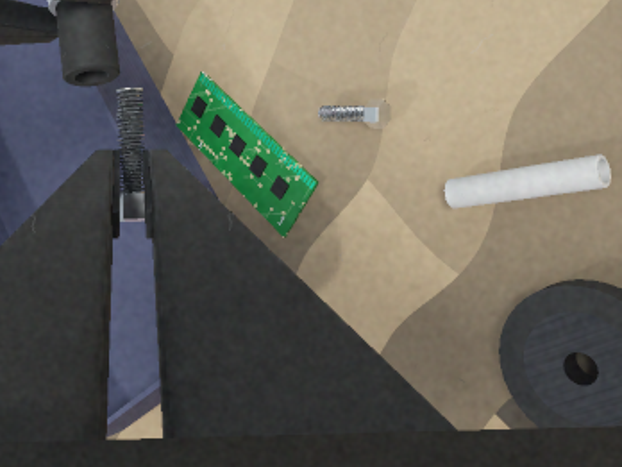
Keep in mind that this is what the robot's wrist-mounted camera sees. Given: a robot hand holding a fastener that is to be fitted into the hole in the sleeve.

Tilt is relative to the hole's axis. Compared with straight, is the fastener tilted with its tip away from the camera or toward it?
It's tilted with its tip toward the camera.
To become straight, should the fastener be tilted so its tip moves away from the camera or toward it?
It should be tilted so its tip moves away from the camera.
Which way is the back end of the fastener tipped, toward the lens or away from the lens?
Away from the lens
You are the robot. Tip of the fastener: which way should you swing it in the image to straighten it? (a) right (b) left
b
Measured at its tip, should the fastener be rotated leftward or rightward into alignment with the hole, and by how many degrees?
Leftward, 5°
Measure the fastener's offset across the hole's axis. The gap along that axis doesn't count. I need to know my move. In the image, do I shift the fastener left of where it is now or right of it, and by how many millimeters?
Left of it, 7.6 mm
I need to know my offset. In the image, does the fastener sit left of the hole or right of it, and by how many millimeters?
Right of it, 7.6 mm
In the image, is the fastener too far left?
No
